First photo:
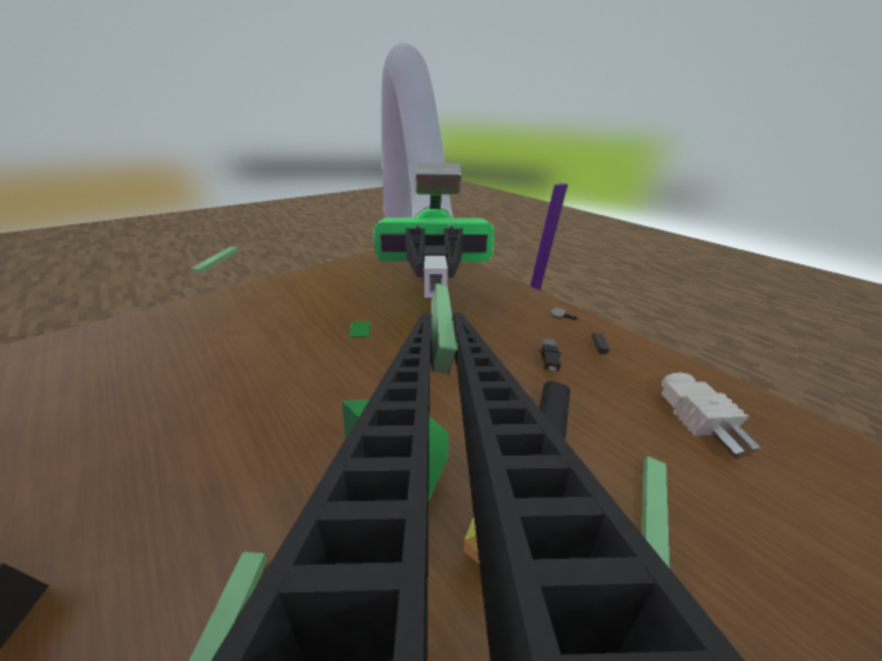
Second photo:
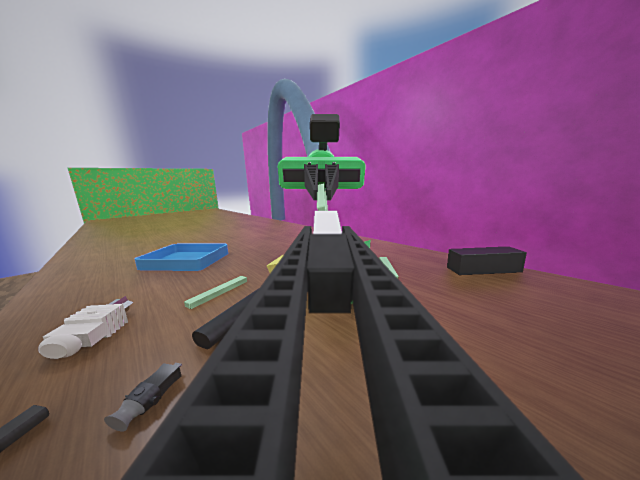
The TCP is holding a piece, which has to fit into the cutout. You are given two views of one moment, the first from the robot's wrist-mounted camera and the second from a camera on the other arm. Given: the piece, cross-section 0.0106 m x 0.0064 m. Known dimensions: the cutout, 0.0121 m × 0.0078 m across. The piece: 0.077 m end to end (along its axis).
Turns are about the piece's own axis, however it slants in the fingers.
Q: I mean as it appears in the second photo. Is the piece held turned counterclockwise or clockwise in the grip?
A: counterclockwise

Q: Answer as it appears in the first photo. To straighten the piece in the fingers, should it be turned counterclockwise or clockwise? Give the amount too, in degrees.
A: 15° counterclockwise

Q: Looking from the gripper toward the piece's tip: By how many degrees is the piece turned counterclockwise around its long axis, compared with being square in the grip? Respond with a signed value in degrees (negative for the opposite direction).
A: -15

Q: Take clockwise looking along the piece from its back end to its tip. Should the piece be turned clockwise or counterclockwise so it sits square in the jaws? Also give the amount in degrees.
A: 15° counterclockwise
